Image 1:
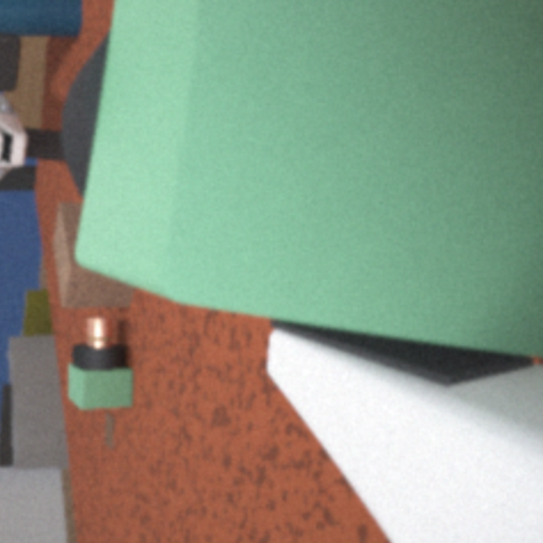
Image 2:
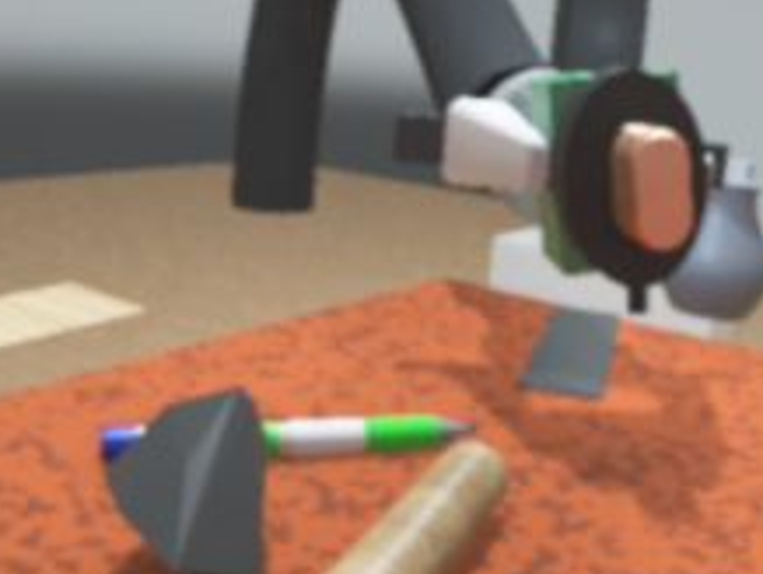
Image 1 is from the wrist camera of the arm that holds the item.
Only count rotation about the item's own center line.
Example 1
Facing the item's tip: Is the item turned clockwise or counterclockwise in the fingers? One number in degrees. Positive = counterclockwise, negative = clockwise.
11

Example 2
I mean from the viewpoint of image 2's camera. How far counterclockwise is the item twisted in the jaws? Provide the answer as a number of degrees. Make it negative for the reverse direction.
11

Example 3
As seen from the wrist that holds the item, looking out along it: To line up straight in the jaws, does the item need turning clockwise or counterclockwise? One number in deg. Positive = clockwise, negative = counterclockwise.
-11

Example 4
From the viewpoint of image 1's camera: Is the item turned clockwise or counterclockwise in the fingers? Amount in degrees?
Clockwise, 11°
